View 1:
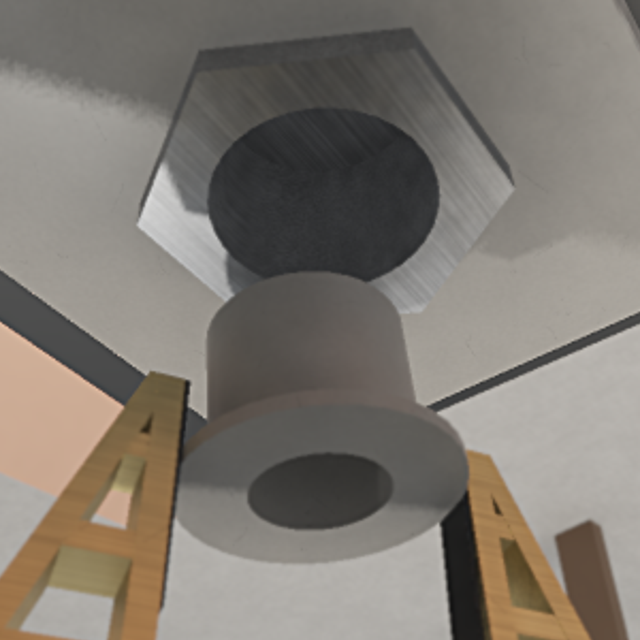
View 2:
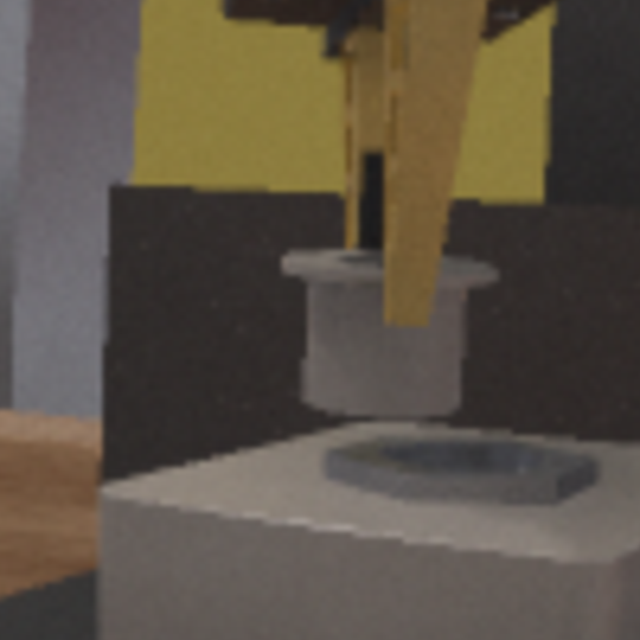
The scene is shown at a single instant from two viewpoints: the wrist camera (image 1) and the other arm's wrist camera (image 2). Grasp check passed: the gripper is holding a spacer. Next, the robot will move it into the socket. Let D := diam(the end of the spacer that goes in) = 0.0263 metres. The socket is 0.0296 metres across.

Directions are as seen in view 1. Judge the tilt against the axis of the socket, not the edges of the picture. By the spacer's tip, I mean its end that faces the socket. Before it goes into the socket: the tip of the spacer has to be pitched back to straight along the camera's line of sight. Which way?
Away from the lens
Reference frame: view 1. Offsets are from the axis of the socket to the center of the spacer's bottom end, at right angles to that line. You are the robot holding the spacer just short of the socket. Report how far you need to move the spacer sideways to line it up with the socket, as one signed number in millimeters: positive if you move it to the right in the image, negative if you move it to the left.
+3.1 mm
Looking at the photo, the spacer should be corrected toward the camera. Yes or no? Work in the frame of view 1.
Yes
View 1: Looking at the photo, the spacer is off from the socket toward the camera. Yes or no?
No
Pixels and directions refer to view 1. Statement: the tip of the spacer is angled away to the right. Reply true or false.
false
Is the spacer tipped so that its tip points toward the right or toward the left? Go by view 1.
Its tip points toward the left.
